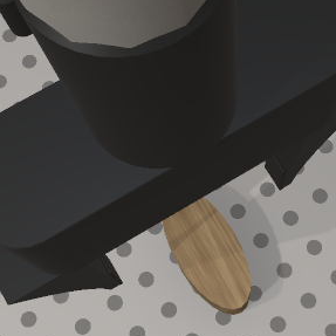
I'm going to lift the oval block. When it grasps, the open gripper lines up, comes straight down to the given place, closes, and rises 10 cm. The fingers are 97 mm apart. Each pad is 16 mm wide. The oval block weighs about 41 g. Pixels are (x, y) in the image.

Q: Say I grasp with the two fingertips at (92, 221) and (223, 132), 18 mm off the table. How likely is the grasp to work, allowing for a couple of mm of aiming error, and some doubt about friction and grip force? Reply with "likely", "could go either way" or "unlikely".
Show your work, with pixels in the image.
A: Way in: clear.
Between the pads: nothing. They close 6 mm to the side of it.
Answer: unlikely
